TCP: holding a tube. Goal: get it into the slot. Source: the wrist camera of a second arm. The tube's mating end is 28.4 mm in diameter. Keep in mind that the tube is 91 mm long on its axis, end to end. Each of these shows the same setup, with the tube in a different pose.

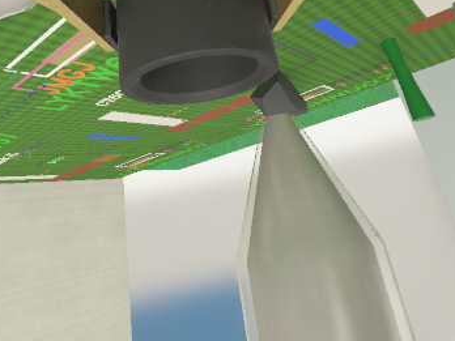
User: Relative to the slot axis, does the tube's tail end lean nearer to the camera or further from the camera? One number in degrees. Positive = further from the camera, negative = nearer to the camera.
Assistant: -1

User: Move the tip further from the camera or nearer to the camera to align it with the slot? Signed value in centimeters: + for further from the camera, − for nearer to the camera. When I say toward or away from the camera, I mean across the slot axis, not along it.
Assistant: 0.17

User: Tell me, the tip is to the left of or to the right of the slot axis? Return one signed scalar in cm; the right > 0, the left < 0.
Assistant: 1.61

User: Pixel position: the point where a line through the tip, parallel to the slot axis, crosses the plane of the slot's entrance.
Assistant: x=265, y=68

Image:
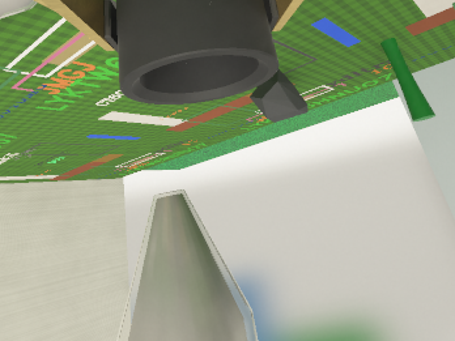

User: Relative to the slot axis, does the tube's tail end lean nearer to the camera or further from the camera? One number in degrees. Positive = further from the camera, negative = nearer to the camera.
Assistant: 1

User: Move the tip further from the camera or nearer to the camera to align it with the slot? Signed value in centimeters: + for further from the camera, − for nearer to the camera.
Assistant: -0.83

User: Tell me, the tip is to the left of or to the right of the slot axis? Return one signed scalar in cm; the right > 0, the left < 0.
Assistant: -1.08

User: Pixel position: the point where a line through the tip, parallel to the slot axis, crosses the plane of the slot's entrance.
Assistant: x=160, y=97

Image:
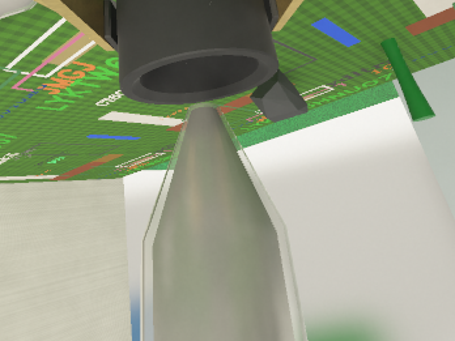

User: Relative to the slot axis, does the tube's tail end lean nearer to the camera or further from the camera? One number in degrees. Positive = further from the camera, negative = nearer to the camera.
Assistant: -5

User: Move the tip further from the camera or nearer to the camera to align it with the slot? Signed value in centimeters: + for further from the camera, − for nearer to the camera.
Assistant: 0.23

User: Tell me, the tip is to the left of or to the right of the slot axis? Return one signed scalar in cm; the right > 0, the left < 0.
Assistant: -0.03

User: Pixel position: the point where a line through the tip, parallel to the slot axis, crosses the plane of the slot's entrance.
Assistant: x=199, y=79

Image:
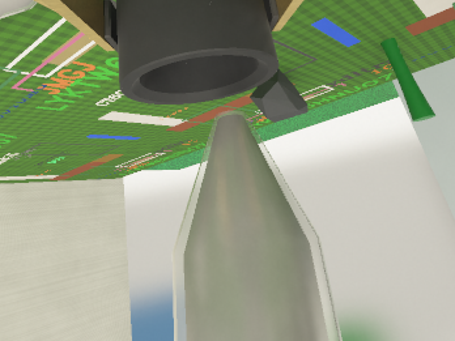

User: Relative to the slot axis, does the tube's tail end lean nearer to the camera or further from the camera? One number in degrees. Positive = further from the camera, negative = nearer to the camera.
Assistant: -6

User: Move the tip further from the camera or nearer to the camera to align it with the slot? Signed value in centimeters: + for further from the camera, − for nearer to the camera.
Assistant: 0.19

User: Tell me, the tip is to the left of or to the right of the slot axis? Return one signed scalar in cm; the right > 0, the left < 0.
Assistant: 0.57

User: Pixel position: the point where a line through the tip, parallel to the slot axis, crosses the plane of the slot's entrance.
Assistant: x=223, y=76

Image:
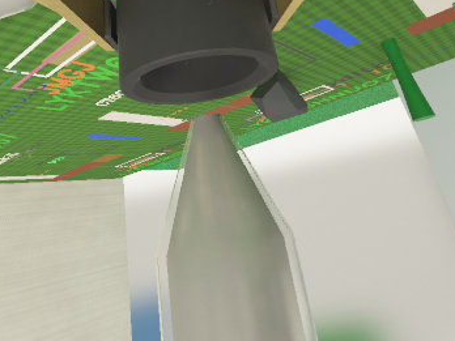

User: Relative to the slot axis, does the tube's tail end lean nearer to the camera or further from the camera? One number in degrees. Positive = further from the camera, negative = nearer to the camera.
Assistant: 0

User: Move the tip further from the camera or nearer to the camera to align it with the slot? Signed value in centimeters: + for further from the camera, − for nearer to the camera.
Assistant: 0.00

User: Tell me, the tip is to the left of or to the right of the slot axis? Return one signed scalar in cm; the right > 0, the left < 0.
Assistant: 0.00

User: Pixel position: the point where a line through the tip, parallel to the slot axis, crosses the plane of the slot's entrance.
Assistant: x=201, y=82

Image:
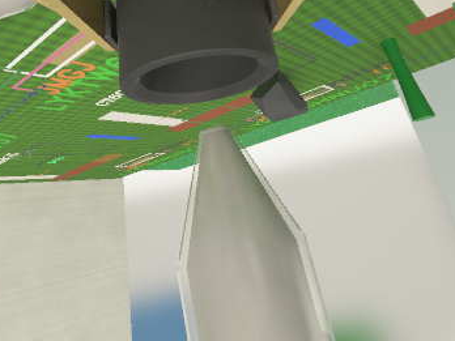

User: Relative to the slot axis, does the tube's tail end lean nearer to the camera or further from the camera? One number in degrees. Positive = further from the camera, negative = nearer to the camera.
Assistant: 6

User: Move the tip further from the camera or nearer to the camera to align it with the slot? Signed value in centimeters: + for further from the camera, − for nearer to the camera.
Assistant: -0.24

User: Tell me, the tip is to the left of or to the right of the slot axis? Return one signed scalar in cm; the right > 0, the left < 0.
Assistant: 0.15

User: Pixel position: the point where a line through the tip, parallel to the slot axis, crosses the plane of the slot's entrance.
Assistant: x=207, y=84

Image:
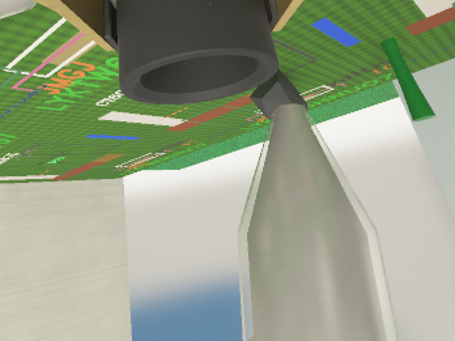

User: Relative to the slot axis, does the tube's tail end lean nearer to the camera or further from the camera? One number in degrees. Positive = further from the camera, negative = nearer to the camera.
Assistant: 1

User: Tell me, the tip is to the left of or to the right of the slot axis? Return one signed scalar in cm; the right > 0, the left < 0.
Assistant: 1.97

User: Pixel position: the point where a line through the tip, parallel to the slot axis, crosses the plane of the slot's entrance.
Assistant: x=279, y=70

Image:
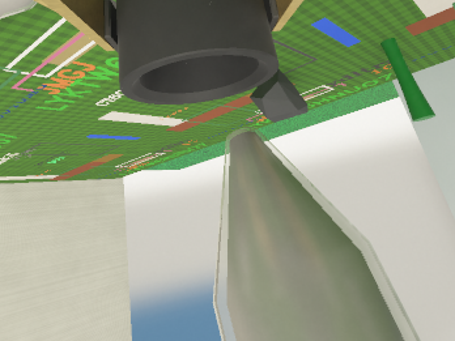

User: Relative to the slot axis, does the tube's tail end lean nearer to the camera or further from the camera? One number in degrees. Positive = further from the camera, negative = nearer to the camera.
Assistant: -13

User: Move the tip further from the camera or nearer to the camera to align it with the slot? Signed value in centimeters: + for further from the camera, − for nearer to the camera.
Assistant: 0.56

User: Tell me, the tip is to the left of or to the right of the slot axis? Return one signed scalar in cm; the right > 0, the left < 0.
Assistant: 0.72

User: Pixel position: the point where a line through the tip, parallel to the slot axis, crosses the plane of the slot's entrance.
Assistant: x=229, y=70
